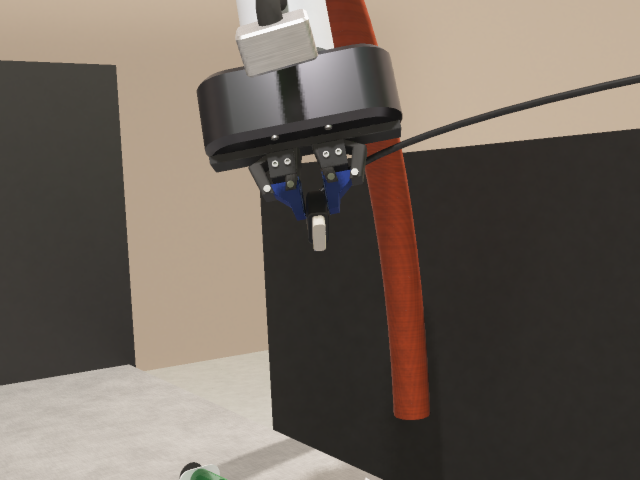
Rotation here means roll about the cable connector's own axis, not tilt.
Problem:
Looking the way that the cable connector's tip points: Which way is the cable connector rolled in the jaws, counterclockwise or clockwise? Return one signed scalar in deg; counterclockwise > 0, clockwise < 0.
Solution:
9

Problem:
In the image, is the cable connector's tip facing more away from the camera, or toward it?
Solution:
Toward

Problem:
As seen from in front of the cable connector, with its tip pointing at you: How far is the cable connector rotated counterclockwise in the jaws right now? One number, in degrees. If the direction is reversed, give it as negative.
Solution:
-9

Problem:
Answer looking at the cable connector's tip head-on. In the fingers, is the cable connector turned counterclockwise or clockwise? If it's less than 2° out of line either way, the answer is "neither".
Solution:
Clockwise

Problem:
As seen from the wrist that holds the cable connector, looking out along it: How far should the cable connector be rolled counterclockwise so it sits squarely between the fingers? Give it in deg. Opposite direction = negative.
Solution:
-9
